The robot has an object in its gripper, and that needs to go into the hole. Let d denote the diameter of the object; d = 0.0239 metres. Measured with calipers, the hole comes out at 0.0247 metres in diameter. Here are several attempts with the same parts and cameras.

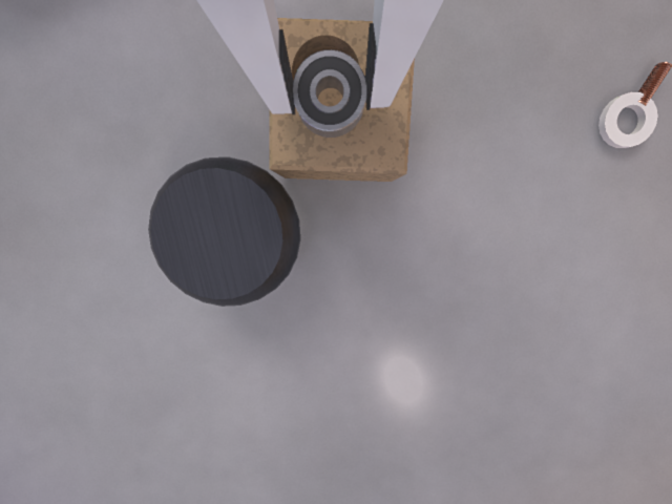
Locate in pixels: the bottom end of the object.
(330, 101)
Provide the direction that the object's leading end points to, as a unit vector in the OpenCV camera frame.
[0.00, -0.17, 0.99]
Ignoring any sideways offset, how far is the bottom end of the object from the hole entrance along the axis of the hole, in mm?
4 mm

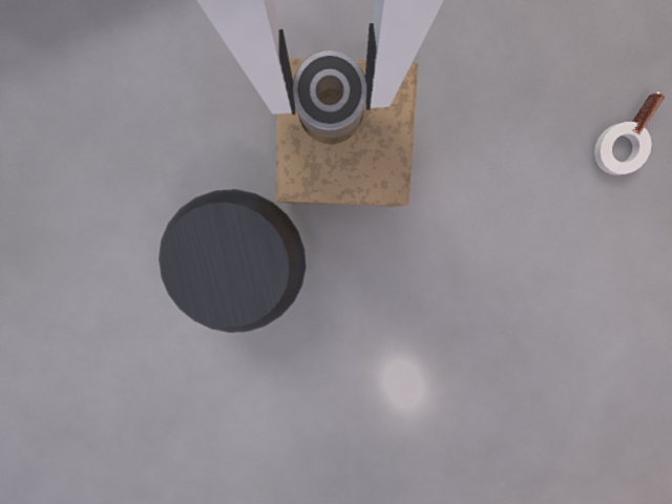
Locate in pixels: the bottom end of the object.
(330, 102)
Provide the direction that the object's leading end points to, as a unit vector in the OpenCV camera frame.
[0.00, -0.13, 0.99]
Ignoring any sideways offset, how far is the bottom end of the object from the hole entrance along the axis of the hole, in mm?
7 mm

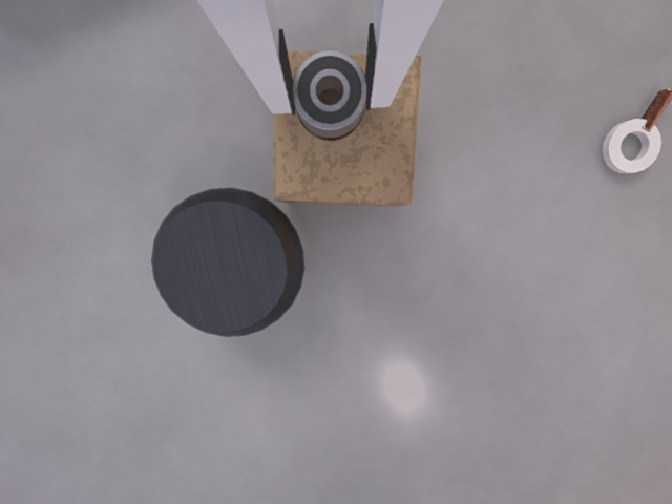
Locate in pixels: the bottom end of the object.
(330, 102)
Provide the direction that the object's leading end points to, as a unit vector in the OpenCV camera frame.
[0.00, -0.13, 0.99]
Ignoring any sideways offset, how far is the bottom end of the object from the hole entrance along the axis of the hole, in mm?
3 mm

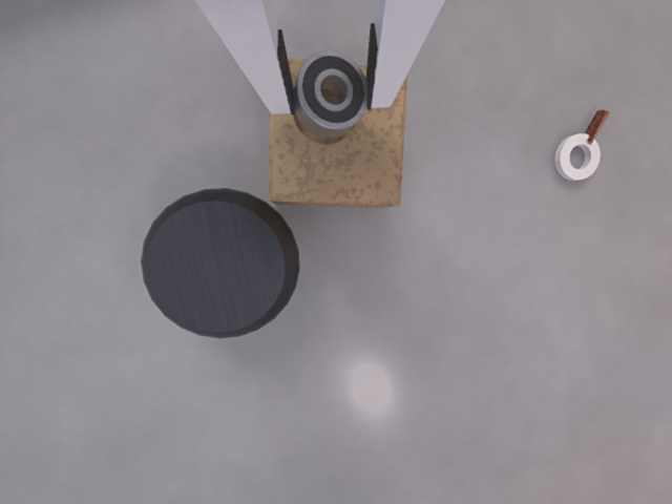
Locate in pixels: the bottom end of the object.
(326, 102)
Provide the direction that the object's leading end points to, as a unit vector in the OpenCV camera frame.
[-0.27, -0.09, 0.96]
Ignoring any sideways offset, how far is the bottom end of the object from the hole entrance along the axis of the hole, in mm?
8 mm

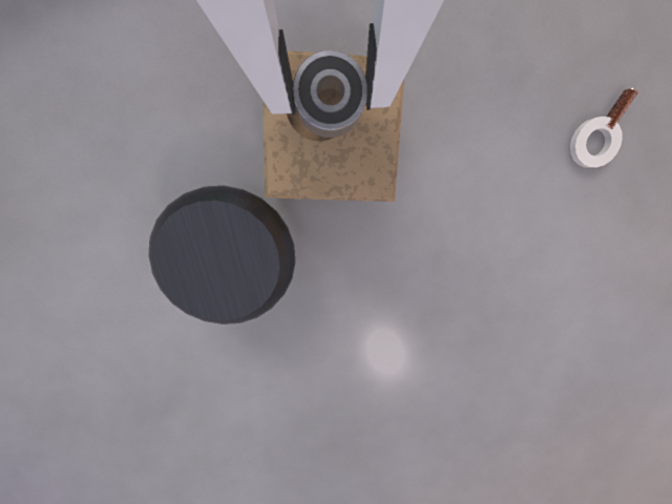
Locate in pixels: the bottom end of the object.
(329, 102)
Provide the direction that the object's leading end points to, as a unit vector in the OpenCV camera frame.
[-0.05, -0.14, 0.99]
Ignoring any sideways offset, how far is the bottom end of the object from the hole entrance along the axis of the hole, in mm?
Unclear when looking along the axis: about 0 to 12 mm. A look from the side would settle it.

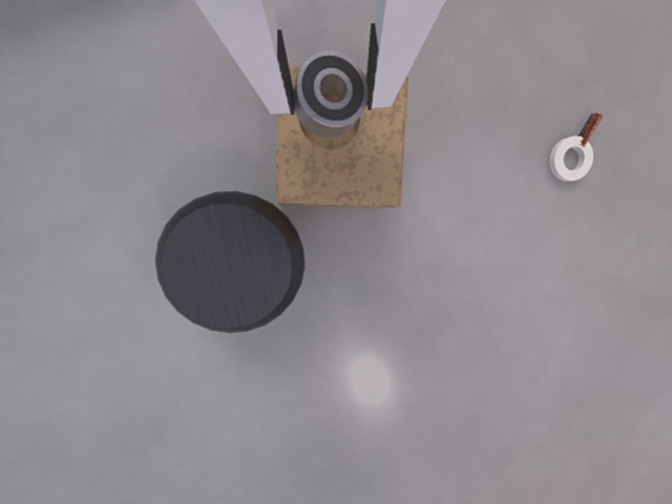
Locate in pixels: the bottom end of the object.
(327, 103)
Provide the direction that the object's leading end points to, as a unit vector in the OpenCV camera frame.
[-0.23, -0.04, 0.97]
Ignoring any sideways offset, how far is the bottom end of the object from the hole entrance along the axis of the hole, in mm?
13 mm
